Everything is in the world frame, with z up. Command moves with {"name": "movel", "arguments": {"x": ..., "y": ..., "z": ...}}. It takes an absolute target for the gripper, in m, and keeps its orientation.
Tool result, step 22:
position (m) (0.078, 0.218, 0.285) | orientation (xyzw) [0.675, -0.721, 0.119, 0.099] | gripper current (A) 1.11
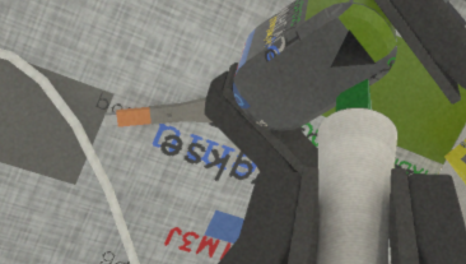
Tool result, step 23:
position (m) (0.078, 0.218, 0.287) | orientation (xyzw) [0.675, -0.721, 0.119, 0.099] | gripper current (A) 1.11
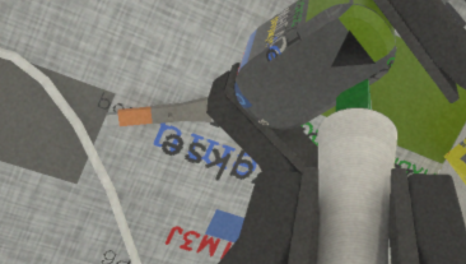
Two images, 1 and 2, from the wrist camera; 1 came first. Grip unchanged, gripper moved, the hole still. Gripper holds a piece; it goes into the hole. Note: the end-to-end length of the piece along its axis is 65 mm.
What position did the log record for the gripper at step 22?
(0.078, 0.218, 0.285)
